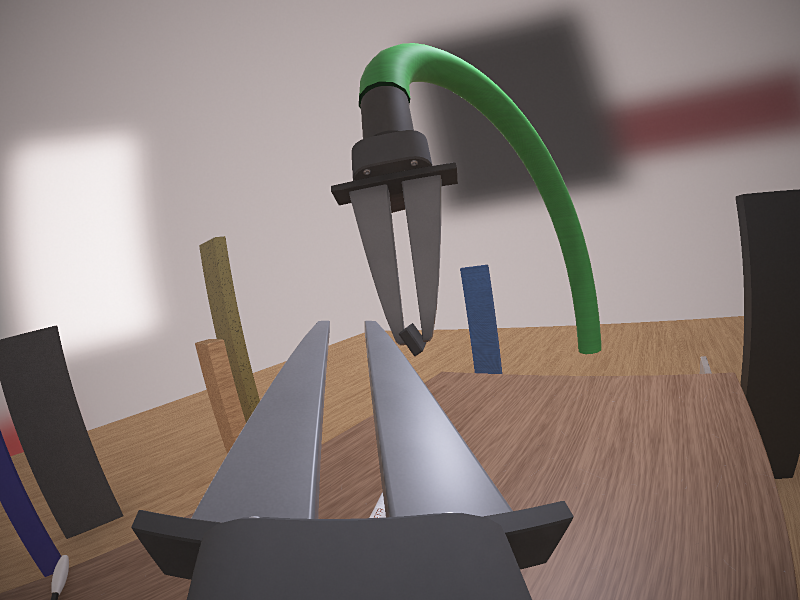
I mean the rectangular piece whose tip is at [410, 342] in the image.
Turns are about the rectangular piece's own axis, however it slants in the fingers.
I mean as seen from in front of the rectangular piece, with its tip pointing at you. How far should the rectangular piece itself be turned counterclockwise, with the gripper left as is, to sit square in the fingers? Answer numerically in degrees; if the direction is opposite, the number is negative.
-27
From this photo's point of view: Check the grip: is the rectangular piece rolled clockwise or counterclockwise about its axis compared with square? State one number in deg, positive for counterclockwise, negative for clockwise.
27
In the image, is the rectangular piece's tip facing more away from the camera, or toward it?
toward
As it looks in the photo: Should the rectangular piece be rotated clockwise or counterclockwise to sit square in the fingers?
clockwise
